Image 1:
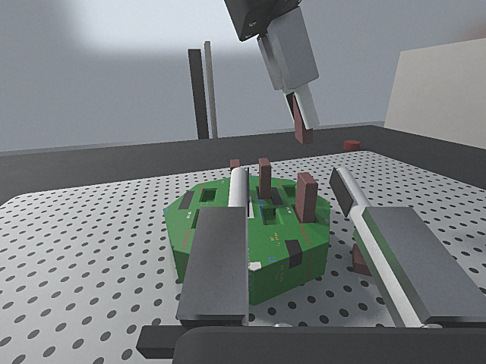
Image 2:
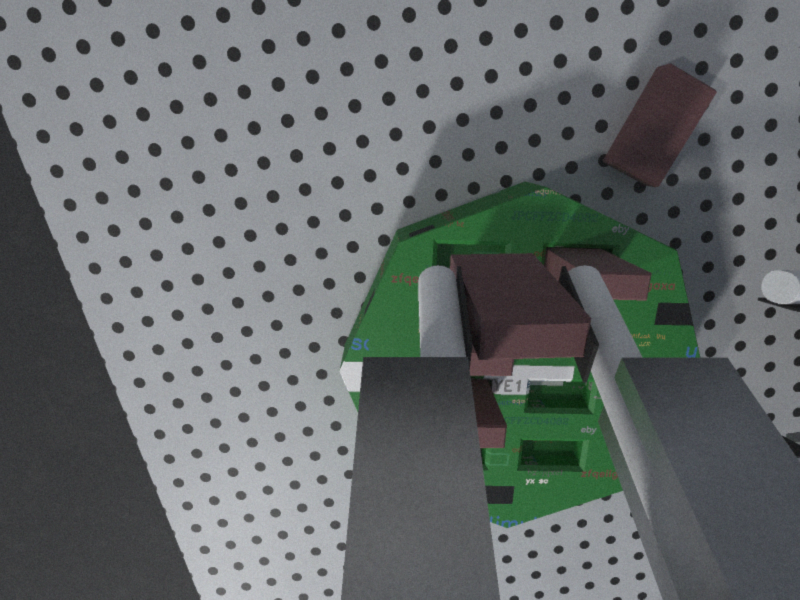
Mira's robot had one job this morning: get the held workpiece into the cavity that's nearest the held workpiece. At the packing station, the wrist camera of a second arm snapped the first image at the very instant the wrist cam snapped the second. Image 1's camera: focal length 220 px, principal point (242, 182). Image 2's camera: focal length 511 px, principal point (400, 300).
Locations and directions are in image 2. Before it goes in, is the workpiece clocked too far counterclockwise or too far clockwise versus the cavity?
counterclockwise

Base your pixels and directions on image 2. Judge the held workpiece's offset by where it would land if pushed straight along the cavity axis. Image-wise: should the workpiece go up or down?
Down

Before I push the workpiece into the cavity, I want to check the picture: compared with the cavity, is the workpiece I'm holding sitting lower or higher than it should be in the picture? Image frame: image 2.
higher

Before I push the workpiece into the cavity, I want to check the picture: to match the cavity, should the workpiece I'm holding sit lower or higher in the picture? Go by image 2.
lower

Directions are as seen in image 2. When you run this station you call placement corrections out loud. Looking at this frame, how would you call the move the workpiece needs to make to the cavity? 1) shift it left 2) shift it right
2

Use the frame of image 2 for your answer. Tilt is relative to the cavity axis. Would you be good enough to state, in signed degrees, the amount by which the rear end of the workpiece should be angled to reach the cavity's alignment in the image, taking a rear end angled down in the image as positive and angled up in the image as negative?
-8°

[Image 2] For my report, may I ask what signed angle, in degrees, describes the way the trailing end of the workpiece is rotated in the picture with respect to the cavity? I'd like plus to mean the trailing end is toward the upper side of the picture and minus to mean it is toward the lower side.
-8°

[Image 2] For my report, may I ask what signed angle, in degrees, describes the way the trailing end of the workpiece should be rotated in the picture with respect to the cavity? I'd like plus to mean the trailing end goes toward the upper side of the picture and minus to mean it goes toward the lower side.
+8°

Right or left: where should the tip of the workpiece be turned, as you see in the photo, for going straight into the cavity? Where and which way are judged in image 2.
right
